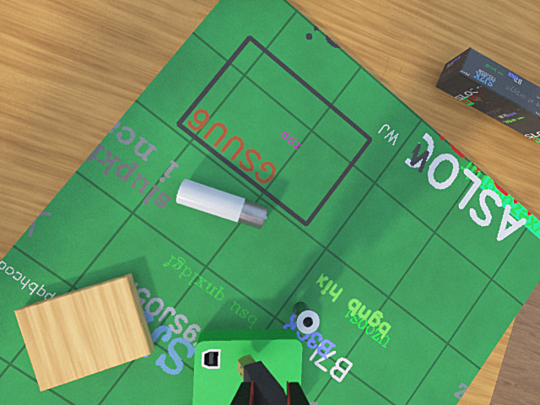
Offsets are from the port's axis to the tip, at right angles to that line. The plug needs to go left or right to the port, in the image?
Left
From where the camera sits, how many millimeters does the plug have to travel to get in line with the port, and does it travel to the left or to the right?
17.8 mm, to the left
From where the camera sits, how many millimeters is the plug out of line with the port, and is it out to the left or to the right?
17.8 mm, to the right
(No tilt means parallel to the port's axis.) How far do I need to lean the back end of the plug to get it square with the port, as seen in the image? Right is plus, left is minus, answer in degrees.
-20°
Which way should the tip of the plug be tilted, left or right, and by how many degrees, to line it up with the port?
Right, 20 degrees
